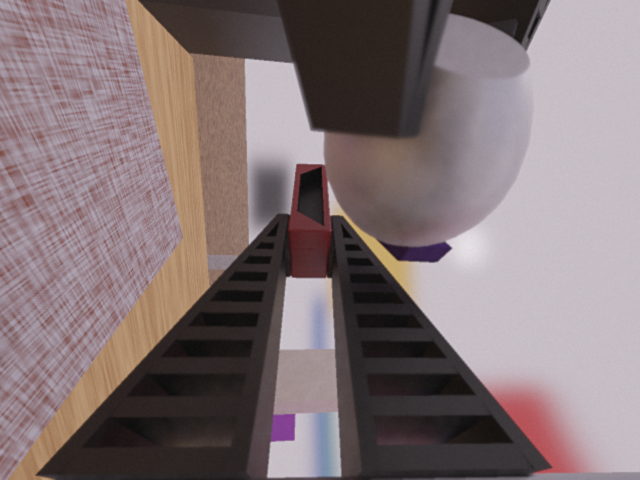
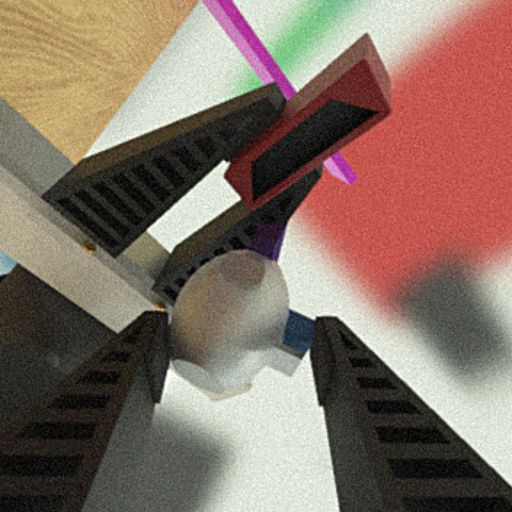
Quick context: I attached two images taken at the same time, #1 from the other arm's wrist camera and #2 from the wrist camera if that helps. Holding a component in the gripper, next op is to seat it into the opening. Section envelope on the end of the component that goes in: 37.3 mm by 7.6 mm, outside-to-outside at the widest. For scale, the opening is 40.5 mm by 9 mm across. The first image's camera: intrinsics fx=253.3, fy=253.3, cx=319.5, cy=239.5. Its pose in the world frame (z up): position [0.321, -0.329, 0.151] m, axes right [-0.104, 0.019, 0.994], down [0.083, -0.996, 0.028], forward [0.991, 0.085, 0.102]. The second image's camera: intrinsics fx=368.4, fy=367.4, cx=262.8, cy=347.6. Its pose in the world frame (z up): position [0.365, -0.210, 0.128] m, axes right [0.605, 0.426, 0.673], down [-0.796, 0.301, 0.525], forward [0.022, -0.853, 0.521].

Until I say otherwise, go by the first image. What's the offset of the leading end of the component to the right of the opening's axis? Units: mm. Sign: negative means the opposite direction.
22.6
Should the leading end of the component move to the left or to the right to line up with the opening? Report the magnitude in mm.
left, 22.6 mm
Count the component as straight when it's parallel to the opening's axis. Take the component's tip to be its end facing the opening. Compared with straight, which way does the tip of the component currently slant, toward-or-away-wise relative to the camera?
Away from the camera
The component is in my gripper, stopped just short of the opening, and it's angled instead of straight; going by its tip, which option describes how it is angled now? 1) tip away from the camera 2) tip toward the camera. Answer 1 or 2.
1
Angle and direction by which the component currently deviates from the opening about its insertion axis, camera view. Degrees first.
38° counterclockwise
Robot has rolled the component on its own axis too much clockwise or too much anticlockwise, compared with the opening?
anticlockwise
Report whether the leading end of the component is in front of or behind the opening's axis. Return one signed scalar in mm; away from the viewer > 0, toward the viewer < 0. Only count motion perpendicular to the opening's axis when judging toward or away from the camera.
-22.2
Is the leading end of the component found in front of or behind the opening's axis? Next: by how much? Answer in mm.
in front, 22.2 mm
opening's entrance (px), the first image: (310, 191)
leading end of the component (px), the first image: (376, 225)
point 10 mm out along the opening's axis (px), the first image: (311, 166)
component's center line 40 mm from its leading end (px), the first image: (439, 85)
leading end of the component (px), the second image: (268, 255)
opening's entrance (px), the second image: (298, 148)
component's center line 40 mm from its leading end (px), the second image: (209, 359)
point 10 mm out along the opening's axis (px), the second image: (292, 166)
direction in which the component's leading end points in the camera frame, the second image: [0.41, -0.82, 0.40]
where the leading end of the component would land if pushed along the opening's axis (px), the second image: (271, 246)
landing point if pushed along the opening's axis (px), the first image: (373, 237)
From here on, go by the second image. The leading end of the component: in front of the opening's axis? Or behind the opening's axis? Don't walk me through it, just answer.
behind
